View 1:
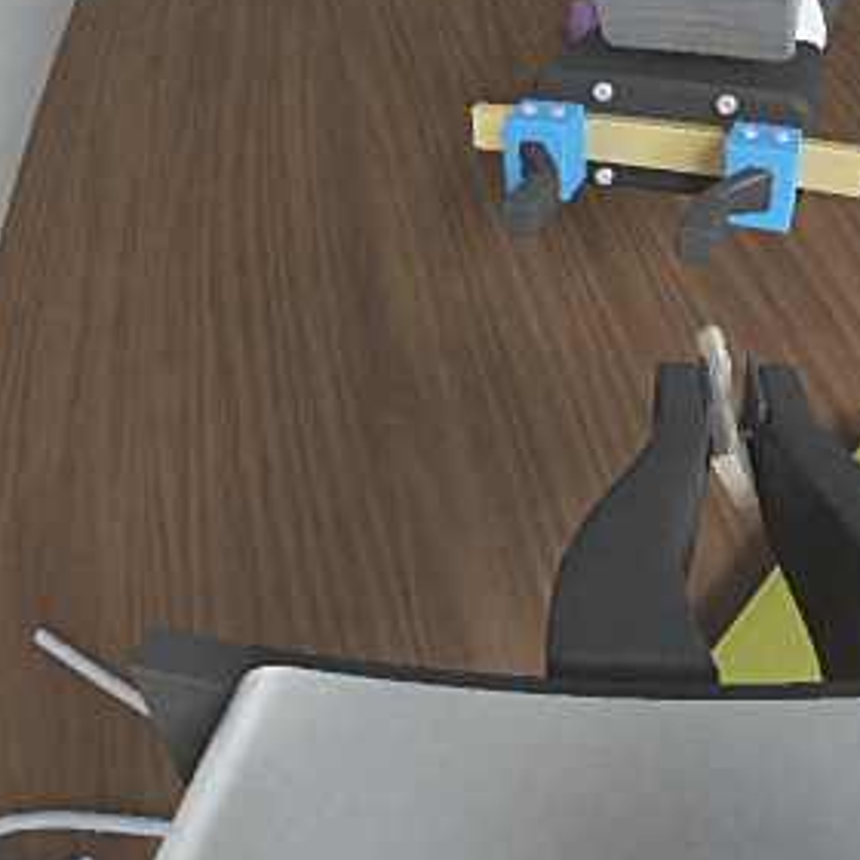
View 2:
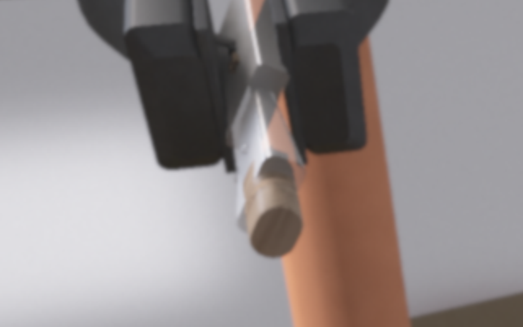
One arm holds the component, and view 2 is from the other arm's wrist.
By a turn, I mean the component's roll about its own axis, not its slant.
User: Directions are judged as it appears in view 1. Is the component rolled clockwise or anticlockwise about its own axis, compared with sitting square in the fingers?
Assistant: anticlockwise
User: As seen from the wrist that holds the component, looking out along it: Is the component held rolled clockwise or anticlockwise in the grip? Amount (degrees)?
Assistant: 29 degrees anticlockwise
